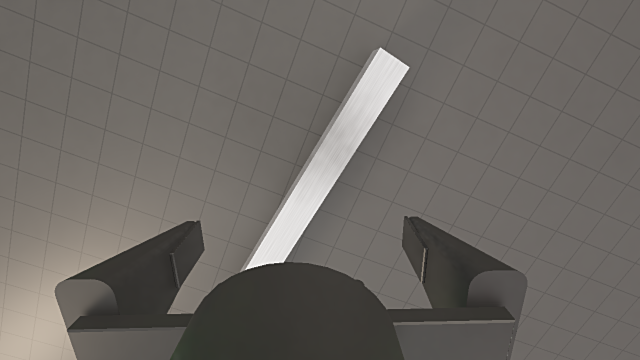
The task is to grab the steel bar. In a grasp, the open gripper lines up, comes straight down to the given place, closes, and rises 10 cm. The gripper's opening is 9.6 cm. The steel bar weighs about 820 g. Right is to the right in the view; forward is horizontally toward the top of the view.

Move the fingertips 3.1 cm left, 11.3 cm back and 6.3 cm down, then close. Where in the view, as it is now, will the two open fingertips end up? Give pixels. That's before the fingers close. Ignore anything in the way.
[208, 325] and [330, 322]

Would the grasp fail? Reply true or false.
true

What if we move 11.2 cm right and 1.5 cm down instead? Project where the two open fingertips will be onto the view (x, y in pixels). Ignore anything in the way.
[424, 220] and [604, 216]

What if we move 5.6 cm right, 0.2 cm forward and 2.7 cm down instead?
[318, 207] and [488, 204]
